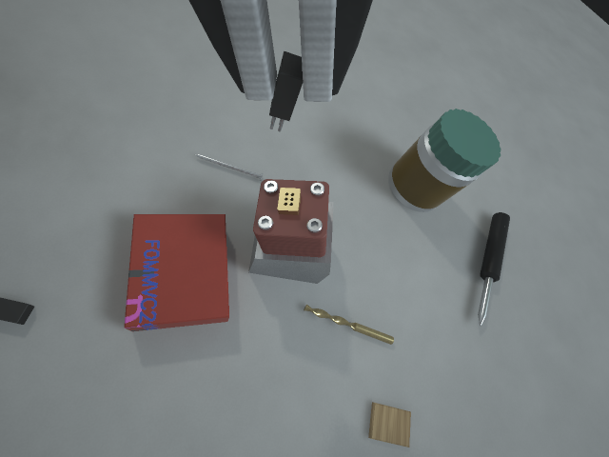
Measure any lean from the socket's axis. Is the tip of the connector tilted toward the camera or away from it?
away
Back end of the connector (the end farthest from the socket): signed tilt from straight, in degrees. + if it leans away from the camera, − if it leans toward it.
-5°
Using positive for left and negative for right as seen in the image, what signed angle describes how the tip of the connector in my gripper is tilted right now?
19°
